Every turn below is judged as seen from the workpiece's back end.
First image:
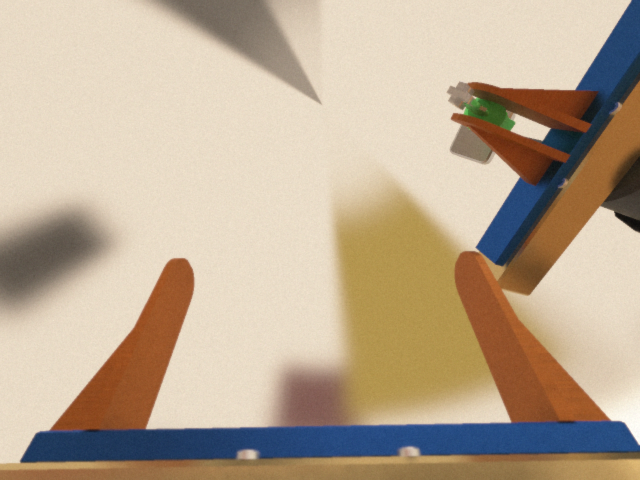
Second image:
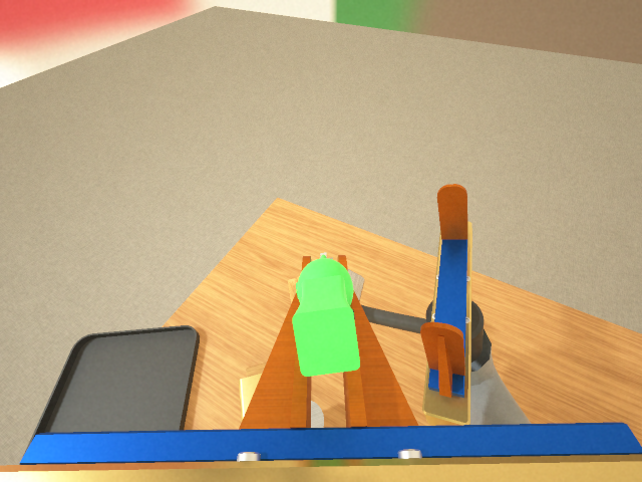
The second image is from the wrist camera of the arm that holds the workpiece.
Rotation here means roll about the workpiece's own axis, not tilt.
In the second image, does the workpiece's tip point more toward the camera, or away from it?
away
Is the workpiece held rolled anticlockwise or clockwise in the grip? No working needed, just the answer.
anticlockwise
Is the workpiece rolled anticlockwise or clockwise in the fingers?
anticlockwise
